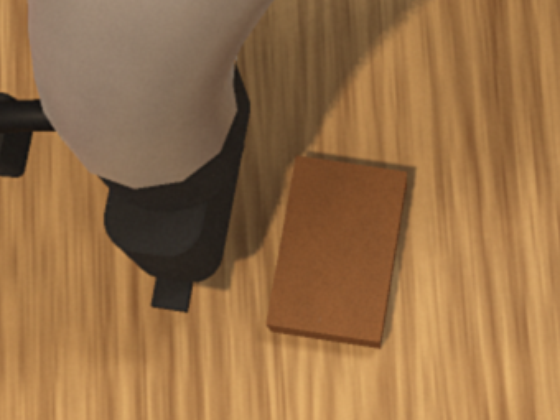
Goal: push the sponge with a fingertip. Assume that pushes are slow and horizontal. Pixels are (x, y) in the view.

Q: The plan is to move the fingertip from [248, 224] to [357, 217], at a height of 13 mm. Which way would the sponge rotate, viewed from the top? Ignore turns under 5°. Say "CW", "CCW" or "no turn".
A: CW

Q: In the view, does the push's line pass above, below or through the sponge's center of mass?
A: Above it

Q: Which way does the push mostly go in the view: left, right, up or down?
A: right
